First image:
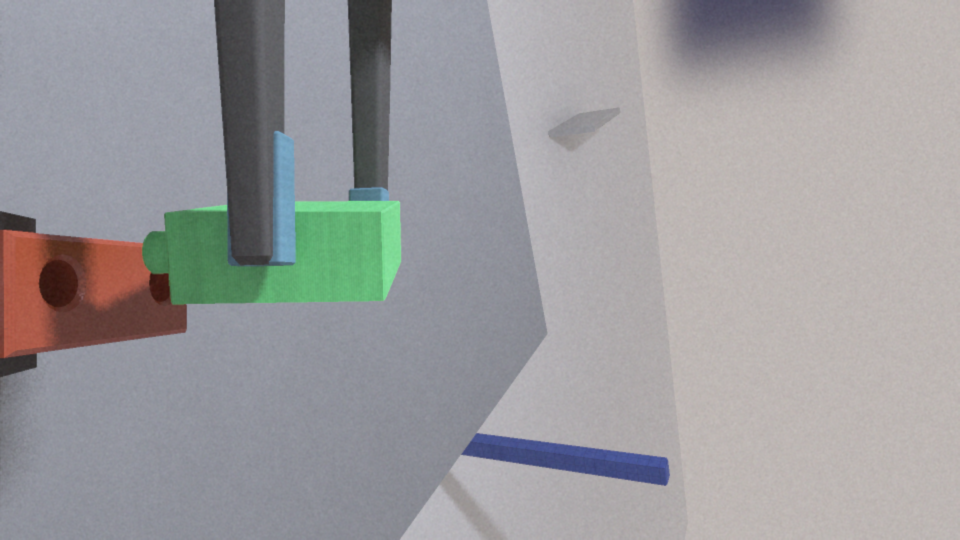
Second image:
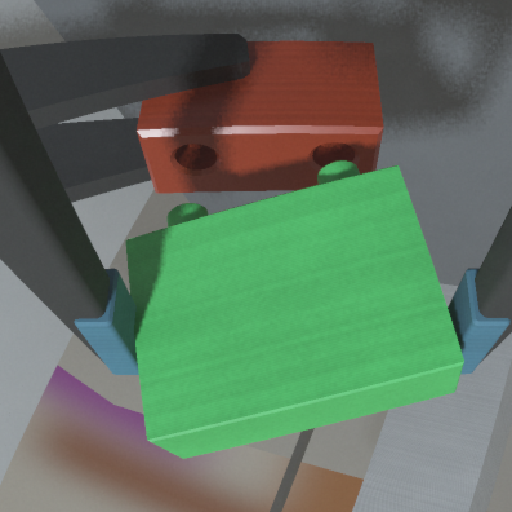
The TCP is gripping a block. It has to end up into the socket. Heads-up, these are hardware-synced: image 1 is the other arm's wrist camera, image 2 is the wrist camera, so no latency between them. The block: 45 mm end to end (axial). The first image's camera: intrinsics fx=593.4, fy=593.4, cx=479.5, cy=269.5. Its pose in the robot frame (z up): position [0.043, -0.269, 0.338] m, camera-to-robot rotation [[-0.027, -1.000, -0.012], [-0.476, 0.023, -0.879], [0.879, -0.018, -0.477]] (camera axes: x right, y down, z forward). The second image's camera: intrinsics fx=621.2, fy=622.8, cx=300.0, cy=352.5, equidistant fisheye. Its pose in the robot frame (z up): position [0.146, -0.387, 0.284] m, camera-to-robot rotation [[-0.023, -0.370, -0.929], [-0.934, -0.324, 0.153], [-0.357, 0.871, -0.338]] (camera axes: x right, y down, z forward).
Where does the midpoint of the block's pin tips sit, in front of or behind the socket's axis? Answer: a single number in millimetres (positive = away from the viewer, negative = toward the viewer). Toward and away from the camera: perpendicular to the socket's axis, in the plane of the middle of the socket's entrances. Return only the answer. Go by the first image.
0.5

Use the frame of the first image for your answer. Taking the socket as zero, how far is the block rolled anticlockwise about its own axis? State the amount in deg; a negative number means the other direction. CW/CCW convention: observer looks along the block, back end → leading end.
10

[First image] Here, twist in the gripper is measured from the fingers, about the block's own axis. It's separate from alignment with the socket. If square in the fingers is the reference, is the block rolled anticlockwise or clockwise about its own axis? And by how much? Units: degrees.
10° anticlockwise

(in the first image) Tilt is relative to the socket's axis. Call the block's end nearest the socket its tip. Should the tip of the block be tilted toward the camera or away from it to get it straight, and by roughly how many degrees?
Away from the camera, 11°

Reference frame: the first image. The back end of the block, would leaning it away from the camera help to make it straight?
No
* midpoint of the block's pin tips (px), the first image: (183, 243)
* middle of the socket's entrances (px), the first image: (119, 283)
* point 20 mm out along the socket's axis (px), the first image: (204, 281)
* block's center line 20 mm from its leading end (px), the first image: (277, 243)
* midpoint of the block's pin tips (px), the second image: (261, 192)
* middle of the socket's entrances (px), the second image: (264, 158)
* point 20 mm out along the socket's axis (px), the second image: (261, 235)
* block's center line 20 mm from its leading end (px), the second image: (280, 281)
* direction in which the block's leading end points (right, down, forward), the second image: [-0.20, -0.91, 0.35]
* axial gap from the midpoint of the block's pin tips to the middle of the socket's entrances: 15.2 mm
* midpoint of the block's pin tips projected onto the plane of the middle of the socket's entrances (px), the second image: (263, 134)
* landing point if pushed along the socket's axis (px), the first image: (119, 246)

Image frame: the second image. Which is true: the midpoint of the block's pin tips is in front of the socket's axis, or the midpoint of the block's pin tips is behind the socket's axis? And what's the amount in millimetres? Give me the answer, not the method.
8.2 mm in front

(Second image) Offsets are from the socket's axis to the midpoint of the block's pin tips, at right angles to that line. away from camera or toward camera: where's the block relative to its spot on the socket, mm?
toward camera, 8.2 mm

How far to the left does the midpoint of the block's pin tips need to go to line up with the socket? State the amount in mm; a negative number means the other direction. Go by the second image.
-0.4

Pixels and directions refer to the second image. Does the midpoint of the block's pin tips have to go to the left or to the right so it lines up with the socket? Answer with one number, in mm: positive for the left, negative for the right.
-0.4
